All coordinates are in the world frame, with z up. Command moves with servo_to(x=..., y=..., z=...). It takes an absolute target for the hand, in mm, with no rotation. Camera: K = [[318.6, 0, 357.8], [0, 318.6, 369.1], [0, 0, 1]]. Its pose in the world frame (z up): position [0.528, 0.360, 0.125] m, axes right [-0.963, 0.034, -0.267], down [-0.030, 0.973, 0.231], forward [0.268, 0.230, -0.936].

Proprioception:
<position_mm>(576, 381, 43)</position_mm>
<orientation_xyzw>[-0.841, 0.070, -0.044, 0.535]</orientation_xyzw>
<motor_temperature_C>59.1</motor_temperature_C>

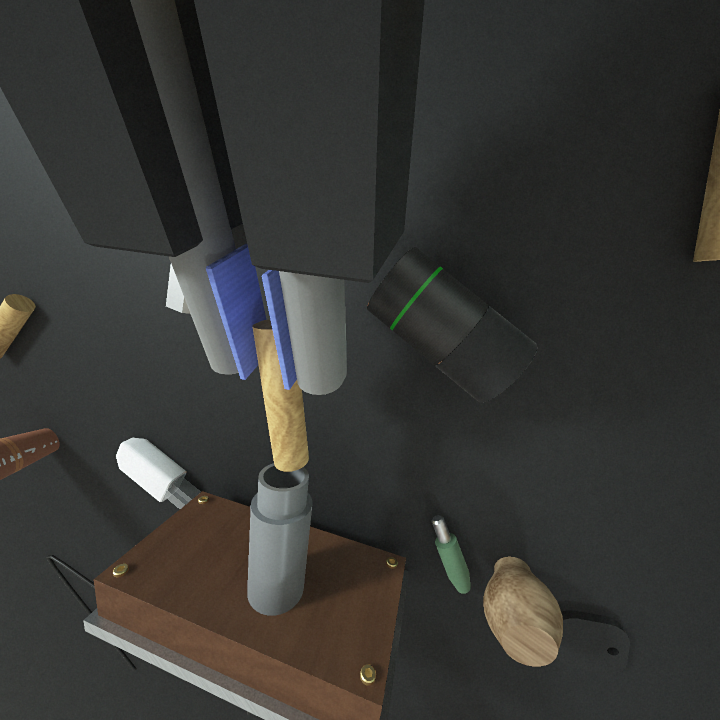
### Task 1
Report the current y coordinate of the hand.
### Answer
381
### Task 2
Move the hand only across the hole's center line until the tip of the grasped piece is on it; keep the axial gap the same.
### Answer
servo_to(x=576, y=381, z=48)
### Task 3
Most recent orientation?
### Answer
[-0.841, 0.070, -0.044, 0.535]
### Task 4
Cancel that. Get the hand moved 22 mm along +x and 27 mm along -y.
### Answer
servo_to(x=598, y=354, z=43)
